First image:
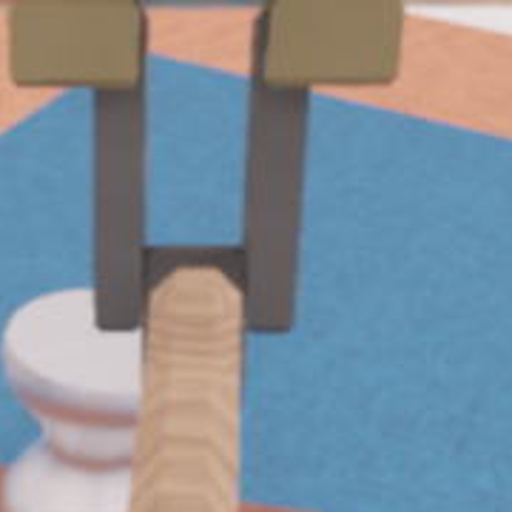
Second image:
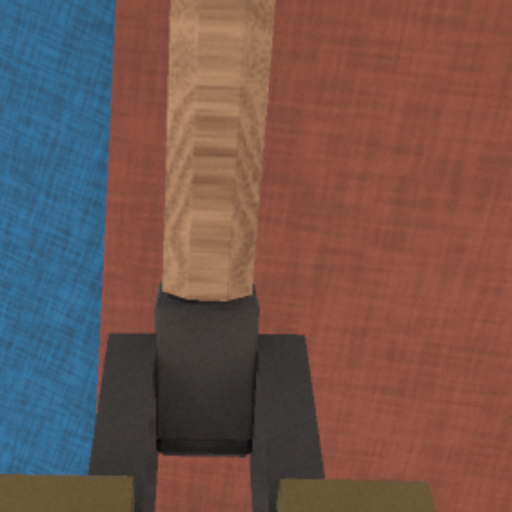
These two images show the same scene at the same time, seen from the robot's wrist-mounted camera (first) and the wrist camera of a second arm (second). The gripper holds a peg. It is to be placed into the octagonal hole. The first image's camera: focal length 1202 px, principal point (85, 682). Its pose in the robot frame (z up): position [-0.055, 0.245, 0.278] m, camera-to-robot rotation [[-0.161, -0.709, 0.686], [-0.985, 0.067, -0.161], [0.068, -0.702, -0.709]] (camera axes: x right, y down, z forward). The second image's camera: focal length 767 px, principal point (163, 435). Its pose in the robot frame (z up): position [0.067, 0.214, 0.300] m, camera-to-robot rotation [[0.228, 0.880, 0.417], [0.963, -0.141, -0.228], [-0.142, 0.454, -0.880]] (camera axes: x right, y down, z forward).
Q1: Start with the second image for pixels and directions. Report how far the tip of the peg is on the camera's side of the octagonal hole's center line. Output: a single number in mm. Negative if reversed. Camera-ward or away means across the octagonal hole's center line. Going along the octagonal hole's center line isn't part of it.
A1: 12
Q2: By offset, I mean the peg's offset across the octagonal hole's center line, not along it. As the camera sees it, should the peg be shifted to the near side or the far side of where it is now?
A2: the far side
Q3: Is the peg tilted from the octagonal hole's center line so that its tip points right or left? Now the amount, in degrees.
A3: Left, 2°
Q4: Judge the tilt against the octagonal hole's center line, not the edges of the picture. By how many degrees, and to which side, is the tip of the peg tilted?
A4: 2° to the left
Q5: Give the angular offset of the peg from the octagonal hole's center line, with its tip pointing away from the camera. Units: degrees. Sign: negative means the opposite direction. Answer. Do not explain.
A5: 0
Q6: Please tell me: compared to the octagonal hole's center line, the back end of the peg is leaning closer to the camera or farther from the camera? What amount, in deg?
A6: 0°
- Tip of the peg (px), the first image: (195, 309)
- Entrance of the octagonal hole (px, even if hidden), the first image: (192, 368)
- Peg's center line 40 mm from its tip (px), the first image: (184, 480)
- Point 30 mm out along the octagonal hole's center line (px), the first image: (192, 489)
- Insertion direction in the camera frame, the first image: [0.06, -0.71, 0.70]
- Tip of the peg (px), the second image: (207, 287)
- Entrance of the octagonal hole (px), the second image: (206, 292)
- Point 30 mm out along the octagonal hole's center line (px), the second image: (210, 77)
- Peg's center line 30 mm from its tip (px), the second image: (220, 44)
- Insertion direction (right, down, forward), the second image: [0.01, 0.89, 0.45]
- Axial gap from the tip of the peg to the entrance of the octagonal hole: 4 mm
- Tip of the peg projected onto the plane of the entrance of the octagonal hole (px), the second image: (206, 315)
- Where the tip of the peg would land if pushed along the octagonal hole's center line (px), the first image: (195, 295)
